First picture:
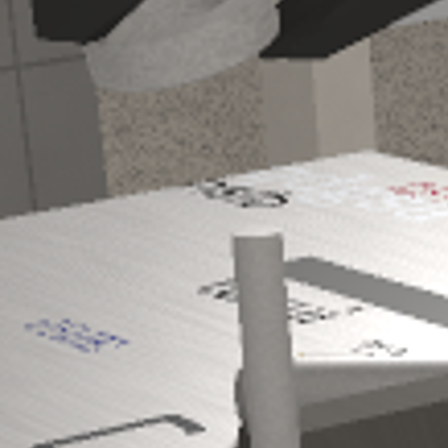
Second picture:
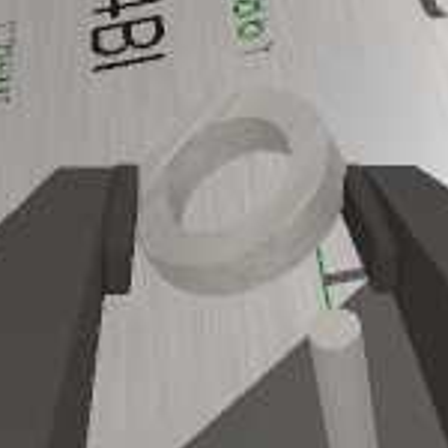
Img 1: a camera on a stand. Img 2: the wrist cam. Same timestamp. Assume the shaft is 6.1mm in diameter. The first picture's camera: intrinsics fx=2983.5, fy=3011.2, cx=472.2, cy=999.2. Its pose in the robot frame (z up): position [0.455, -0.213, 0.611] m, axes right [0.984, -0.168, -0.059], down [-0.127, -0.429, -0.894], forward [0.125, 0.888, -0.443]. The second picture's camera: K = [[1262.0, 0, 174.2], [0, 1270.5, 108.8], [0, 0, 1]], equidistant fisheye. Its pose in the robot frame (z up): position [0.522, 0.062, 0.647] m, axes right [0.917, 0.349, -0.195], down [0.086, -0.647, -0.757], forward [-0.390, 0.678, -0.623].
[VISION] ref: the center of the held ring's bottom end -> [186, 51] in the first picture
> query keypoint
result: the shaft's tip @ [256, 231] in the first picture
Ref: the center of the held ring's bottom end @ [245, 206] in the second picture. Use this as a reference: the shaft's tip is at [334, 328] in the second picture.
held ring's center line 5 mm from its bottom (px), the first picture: [174, 9]
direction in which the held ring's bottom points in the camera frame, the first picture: [0.23, 0.78, 0.59]
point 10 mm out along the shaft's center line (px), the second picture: [324, 270]
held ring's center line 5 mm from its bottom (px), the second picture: [225, 176]
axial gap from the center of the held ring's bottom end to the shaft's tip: 0.0217 m
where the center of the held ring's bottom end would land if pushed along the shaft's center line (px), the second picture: [274, 339]
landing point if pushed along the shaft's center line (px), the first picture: [205, 241]
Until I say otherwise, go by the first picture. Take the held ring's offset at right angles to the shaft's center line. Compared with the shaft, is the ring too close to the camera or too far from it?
Too close
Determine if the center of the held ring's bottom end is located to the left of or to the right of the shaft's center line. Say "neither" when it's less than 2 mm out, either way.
left
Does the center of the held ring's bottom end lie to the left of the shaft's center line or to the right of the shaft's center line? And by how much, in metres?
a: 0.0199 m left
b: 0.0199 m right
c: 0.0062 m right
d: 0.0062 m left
d
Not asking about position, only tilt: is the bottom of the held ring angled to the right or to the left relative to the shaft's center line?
right
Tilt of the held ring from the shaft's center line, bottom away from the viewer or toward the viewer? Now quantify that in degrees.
away, 9.5°
